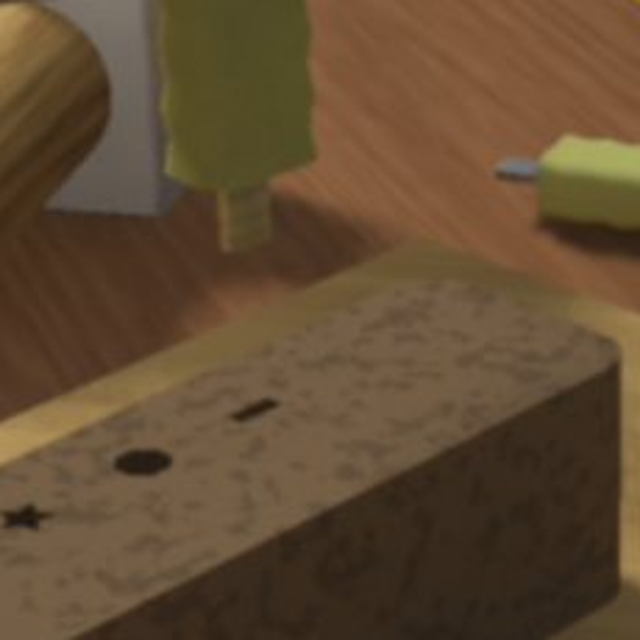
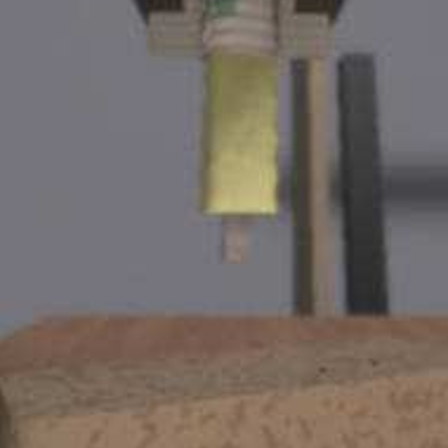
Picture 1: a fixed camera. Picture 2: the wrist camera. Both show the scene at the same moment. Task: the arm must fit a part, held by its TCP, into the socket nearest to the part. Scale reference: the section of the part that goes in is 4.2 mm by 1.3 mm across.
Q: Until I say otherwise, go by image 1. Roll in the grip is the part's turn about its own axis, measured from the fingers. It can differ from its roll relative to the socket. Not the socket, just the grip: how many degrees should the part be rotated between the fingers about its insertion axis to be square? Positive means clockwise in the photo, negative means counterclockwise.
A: 21°
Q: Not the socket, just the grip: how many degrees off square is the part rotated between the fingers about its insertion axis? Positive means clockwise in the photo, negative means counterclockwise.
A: -21°
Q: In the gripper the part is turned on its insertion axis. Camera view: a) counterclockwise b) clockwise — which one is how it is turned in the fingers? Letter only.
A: a
